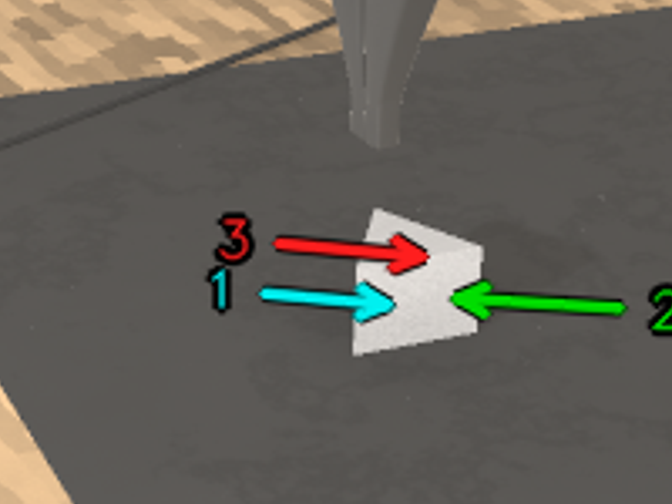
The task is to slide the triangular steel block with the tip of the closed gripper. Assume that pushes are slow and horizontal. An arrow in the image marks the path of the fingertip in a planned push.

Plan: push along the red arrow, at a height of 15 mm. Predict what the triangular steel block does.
It slides, and turns clockwise by about 50° (seen from above).
